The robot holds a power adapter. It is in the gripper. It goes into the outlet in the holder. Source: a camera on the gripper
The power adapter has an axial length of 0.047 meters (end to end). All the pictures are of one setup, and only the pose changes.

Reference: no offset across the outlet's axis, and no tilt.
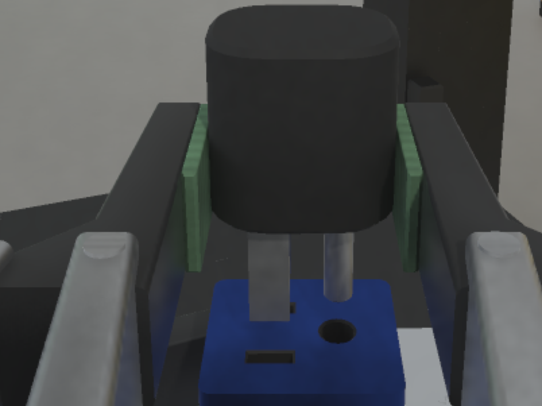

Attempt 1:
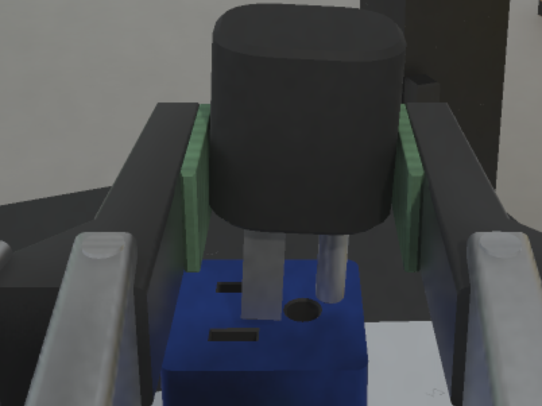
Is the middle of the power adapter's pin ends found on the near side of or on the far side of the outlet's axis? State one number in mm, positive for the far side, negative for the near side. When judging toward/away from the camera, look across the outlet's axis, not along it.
-0.7

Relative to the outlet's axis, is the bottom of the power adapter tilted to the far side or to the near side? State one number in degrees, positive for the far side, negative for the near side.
0

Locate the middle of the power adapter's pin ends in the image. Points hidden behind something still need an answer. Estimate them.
(293, 295)

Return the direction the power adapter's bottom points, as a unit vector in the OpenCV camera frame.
[-0.06, 0.95, 0.30]

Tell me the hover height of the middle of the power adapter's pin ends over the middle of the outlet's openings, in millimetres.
3.2 mm

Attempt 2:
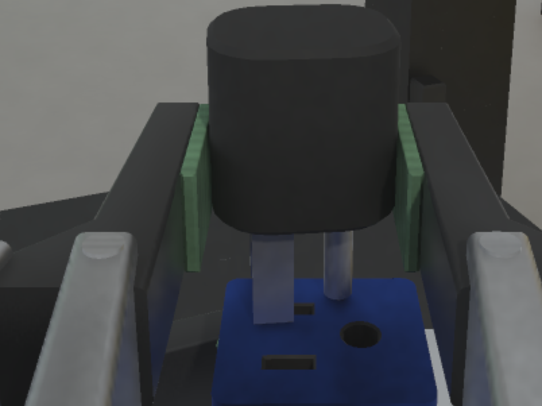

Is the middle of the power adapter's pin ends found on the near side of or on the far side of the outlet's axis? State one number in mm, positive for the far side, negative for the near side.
9.6

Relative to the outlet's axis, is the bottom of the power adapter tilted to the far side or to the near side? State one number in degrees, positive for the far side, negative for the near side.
0

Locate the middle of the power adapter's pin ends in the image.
(302, 295)

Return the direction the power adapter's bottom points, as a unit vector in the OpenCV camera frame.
[0.00, 0.95, 0.30]

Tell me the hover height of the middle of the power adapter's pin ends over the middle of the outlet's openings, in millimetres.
0.2 mm
